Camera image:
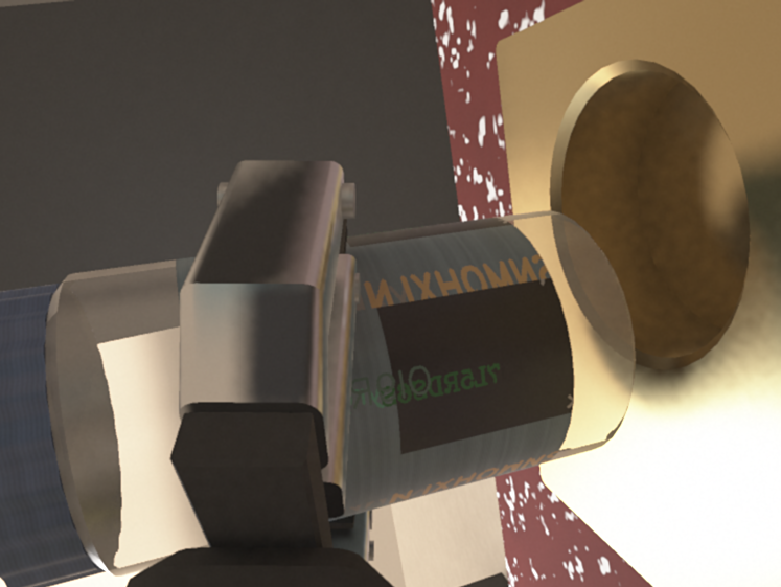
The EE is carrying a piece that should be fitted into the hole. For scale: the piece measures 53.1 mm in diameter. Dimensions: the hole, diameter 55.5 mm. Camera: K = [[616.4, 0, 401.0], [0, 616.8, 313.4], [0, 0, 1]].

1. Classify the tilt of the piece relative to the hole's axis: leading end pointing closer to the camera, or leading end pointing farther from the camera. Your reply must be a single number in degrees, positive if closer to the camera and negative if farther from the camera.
-3
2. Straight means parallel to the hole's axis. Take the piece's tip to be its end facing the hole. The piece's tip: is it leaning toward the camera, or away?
away
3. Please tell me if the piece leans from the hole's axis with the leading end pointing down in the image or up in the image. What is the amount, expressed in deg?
3 deg down
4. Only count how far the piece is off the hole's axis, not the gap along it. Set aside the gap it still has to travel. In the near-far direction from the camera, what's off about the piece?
It's too far from the camera.
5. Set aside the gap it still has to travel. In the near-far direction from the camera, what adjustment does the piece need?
Move it nearer the camera.
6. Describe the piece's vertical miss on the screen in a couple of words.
Too far down
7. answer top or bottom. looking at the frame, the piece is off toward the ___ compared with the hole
bottom
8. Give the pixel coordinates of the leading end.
(561, 329)
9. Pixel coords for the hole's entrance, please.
(627, 222)
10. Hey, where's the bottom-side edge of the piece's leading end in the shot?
(582, 438)
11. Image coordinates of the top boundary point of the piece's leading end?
(540, 221)
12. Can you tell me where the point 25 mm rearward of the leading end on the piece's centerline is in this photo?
(458, 350)
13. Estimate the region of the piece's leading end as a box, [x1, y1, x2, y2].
[508, 219, 634, 439]
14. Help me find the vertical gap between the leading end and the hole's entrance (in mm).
9
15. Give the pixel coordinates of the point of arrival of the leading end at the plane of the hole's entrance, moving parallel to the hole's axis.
(597, 320)
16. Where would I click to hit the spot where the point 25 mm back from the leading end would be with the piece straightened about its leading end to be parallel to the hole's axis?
(457, 355)
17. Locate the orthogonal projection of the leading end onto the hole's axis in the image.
(586, 230)
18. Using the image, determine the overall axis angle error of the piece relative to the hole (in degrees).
4
